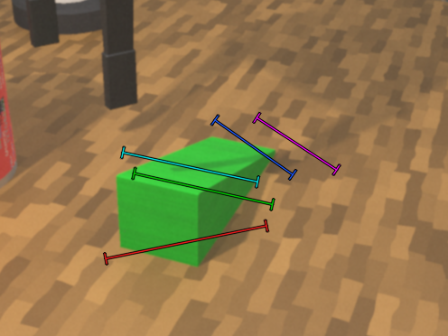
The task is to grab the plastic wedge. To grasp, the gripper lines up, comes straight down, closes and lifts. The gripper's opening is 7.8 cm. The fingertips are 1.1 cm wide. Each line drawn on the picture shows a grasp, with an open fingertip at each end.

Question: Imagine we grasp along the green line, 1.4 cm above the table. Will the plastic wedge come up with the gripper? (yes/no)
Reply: yes
